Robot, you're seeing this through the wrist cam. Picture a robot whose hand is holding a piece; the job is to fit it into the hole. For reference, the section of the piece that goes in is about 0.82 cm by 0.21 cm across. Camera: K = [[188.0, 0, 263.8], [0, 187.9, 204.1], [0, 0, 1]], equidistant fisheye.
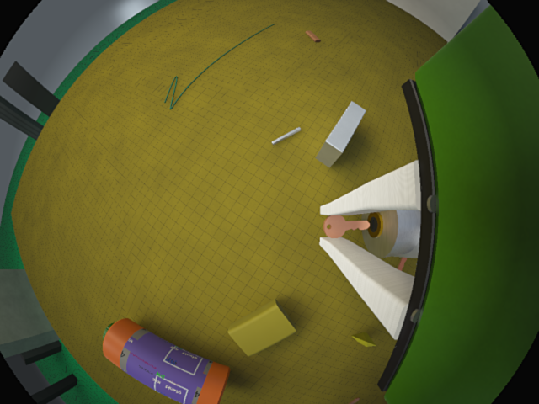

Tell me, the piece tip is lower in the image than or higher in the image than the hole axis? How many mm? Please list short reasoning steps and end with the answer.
Tip at x=369, y=225, hole at x=373, y=224
Gap along the axis ≈ 6.6 mm
Pushed straight in, it lands at x=374, y=224
Its miss has a component of 0.2 px down in the image
Scale that way ≈ 1.12 px/mm
Offset = 0.2 / 1.12 = 0.2 mm
=> 0.2 mm lower

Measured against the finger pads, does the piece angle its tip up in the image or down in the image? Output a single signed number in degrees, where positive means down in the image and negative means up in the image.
0

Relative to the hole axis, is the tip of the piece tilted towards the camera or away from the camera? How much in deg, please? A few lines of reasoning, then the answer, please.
If it were straight, the piece would be seen about 58° from end-on
It's seen about 58° from end-on
Its back end leans 58 - 58 = 0°
=> 0°

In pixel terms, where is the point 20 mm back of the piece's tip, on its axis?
x=349, y=225

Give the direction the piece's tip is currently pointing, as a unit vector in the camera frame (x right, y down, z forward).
[1.00, 0.00, 0.00]
